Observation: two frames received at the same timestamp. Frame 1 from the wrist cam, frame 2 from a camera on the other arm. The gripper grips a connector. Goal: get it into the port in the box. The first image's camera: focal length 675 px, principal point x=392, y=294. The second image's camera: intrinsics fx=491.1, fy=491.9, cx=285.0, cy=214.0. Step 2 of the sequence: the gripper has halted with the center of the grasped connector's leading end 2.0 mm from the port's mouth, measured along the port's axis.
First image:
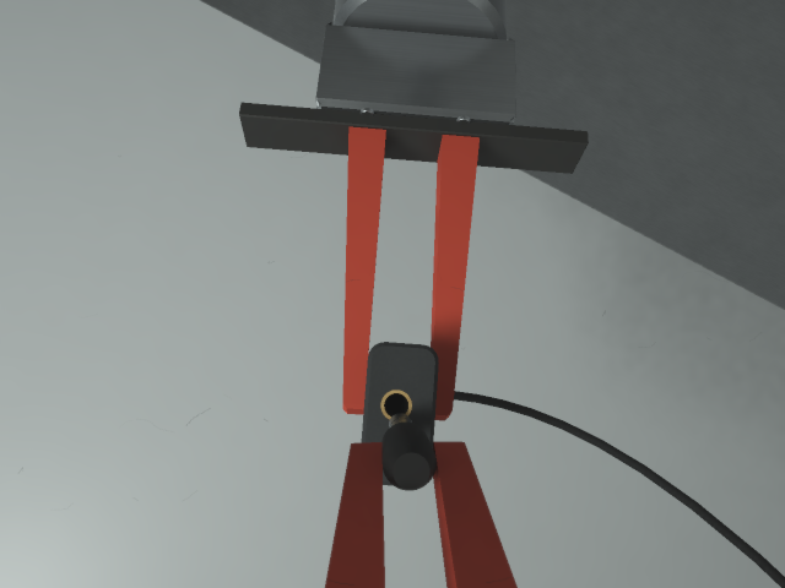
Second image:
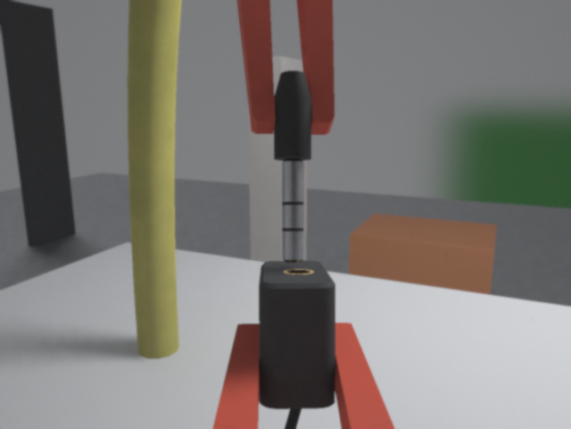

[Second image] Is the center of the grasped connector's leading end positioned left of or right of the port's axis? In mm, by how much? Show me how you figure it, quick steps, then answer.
Tip at x=293, y=262, port at x=298, y=271
Gap along the axis ≈ 2.0 mm
Pushed straight in, it lands at x=293, y=269
Its miss has a component of 5.5 px left
Scale that way ≈ 3.48 px/mm
Offset = 5.5 / 3.48 = 1.6 mm
So: left, 1.6 mm
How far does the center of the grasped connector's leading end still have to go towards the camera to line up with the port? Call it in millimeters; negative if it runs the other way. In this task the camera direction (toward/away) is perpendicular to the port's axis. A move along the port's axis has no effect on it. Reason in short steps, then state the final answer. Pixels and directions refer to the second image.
Tip at x=293, y=262, port at x=298, y=271
Gap along the axis ≈ 2.0 mm
Pushed straight in, it lands at x=293, y=269
Its miss has a component of 2.9 px farther from the camera
Scale that way ≈ 0.6 px/mm
Offset = 2.9 / 0.6 = 4.8 mm
So: 4.8
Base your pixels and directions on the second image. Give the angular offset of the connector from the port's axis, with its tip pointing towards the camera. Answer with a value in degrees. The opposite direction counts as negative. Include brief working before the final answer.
If it were straight, the connector would be seen about 81° from end-on
It's seen about 85° from end-on
Its back end leans 85 - 81 = 4° farther from the camera, so its tip points closer to the camera
So: 4
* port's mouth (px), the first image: x=396, y=405
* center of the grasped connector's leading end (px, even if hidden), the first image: x=400, y=424
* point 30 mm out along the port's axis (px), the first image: x=401, y=414
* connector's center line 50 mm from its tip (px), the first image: x=410, y=465
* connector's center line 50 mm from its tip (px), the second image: x=292, y=90
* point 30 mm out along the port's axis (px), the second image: x=298, y=164
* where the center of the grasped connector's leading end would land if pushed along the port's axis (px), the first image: x=399, y=423
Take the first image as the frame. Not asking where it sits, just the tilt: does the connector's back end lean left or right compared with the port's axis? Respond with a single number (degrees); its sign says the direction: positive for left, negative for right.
0
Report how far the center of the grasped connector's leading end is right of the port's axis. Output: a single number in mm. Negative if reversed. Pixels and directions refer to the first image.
1.0
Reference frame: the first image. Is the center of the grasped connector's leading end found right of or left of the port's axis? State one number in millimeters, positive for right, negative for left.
1.0
